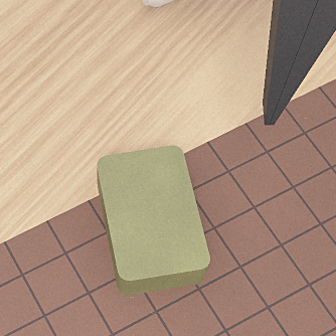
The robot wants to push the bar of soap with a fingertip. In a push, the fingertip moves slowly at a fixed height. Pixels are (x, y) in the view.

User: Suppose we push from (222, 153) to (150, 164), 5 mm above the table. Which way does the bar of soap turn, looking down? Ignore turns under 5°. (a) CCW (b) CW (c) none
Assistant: a
